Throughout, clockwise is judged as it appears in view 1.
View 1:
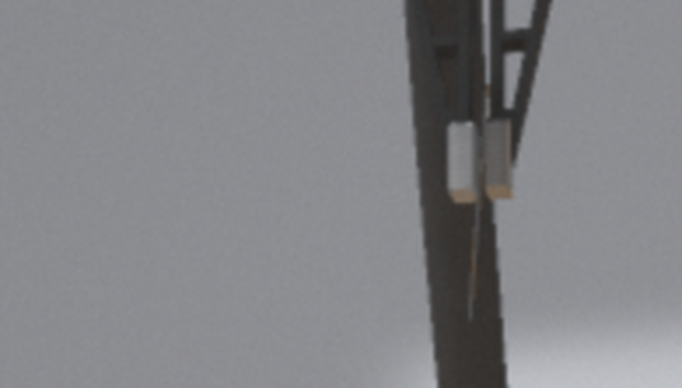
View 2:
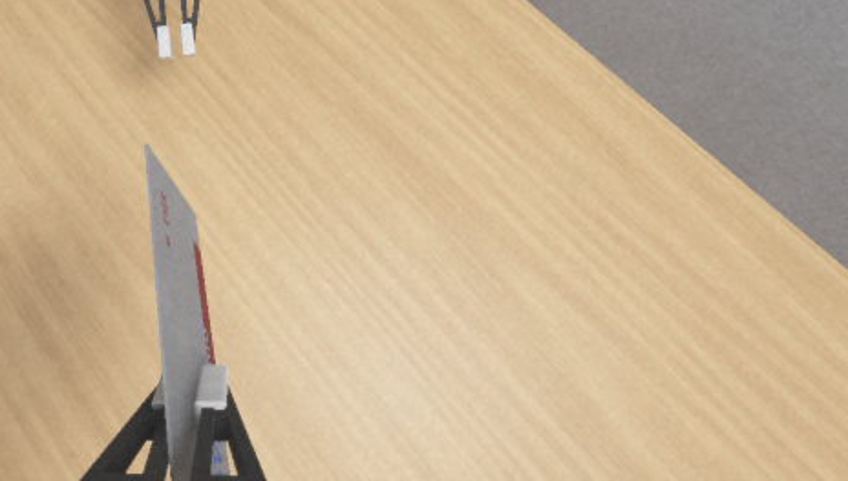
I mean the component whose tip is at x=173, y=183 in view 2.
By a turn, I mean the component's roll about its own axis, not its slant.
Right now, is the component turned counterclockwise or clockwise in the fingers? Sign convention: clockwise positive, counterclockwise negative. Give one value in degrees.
+11
